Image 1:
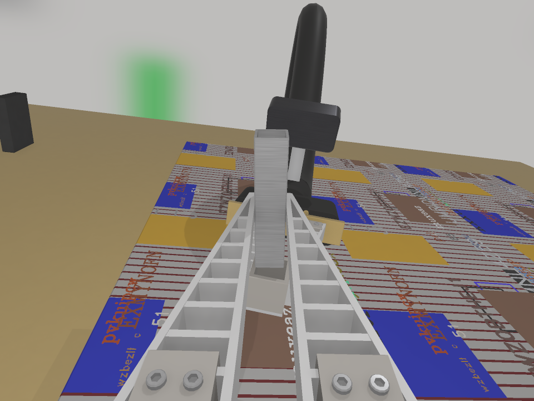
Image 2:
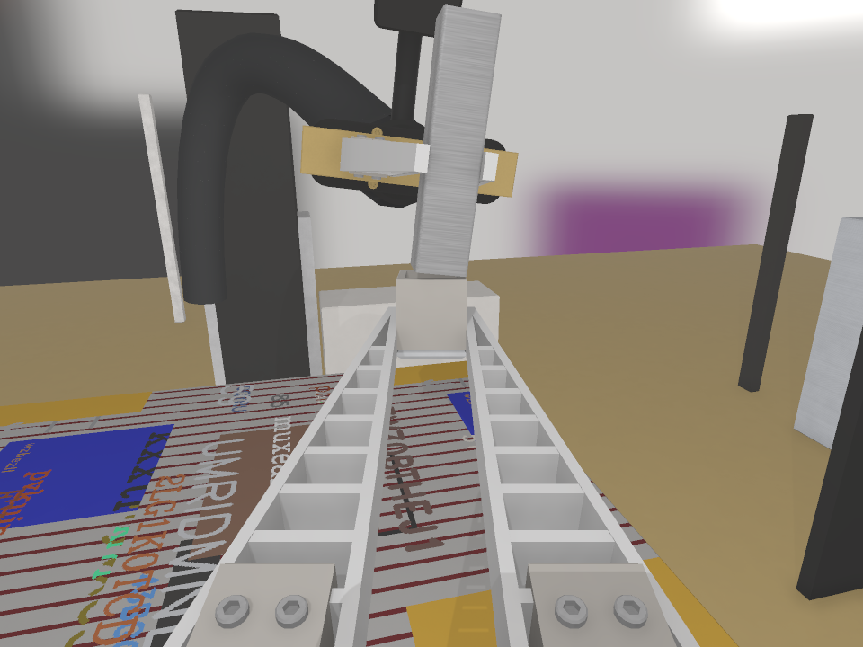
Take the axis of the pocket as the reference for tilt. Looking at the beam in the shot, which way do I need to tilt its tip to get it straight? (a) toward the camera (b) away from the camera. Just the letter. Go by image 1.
b

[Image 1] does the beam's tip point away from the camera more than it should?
no

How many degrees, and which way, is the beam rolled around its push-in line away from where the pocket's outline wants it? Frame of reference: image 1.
8° counterclockwise.

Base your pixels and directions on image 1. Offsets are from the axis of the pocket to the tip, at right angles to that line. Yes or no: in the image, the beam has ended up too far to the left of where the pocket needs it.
Yes

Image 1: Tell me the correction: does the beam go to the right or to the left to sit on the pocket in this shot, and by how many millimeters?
To the right, 1.6 millimeters

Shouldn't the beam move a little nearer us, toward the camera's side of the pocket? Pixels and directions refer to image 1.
Yes

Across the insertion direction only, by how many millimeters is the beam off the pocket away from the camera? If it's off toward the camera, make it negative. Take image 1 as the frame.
+4.3 mm

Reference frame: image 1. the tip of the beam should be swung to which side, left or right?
left
